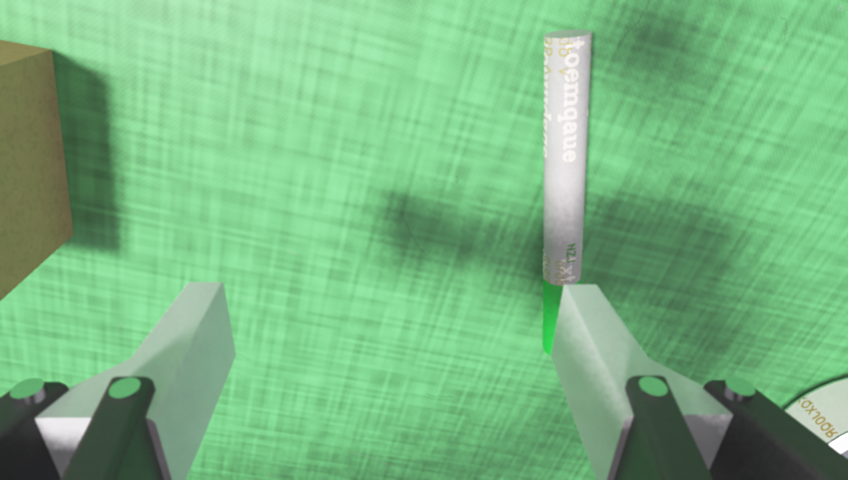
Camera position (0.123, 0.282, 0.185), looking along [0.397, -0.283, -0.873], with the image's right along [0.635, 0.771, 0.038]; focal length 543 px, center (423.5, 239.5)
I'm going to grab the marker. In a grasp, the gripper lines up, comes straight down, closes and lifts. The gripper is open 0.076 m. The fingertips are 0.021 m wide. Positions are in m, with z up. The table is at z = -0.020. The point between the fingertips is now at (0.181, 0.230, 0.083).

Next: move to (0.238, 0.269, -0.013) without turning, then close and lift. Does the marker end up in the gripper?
Yes.
